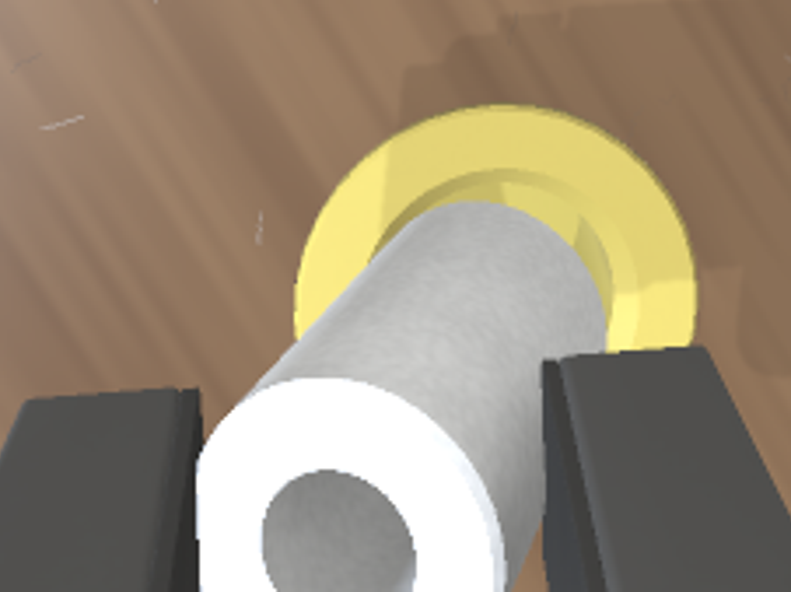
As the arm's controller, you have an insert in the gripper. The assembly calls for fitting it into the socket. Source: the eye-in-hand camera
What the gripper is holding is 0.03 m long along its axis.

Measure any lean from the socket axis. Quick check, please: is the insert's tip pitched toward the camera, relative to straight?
No

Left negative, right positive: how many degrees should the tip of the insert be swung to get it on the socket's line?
-20°

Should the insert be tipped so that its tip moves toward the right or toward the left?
Its tip should move toward the left.

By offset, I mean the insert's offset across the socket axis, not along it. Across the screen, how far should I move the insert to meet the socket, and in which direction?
1.5 mm to the right

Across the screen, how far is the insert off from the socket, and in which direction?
1.5 mm to the left

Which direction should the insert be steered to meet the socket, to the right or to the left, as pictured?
It should be steered to the right.

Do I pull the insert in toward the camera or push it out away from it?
Push it out away from the camera, 5.8 mm.
